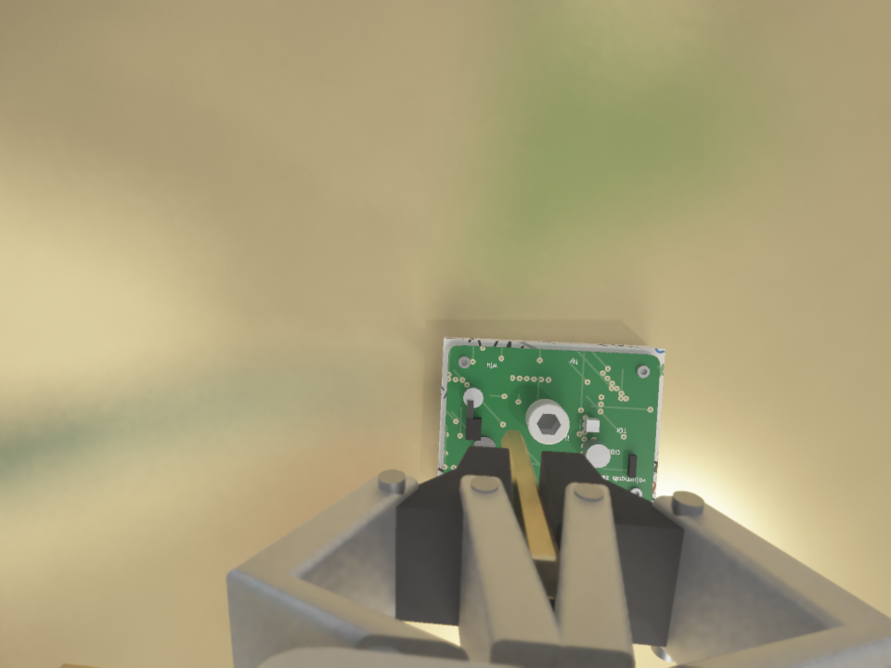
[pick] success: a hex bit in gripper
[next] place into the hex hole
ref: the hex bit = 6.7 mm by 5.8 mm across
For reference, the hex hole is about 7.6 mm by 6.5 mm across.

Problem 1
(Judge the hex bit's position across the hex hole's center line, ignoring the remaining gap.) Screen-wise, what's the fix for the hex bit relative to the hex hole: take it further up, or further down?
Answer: Take it further up on the screen.

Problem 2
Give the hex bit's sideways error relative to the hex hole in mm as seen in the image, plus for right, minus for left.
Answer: -11.8 mm

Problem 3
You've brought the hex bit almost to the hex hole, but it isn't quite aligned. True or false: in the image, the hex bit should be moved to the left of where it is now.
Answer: False
